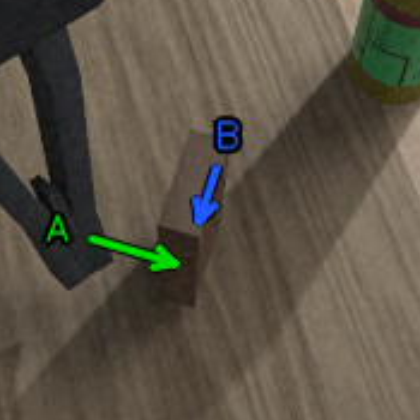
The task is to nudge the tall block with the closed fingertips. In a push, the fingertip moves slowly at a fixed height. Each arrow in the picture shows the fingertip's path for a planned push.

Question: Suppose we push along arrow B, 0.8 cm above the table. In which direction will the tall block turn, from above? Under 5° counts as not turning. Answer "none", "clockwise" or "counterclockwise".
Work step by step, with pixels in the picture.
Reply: The push goes from (216, 168) to (199, 221).
In the picture, it goes mostly down.
The center of mass is at (191, 222). Projected to the push's height, it's at (190, 249).
The push's line passes through the center of mass.
Pushing down, through the center of mass, slides it with almost no turn.
Answer: none
